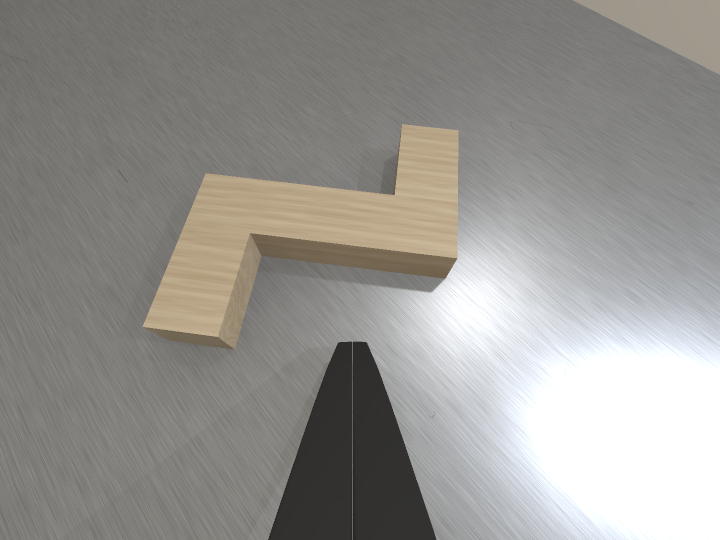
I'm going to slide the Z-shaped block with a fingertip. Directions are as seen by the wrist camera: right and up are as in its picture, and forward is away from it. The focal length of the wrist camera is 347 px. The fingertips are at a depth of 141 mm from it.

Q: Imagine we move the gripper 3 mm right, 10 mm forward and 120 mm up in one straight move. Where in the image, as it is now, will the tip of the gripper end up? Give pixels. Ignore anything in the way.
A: (360, 67)

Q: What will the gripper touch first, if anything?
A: Nothing

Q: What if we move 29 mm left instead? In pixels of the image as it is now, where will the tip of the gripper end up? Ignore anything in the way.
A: (281, 349)

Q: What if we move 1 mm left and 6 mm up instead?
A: (349, 335)

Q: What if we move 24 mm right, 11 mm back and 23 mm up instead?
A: (415, 295)

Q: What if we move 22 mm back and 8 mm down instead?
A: (351, 388)
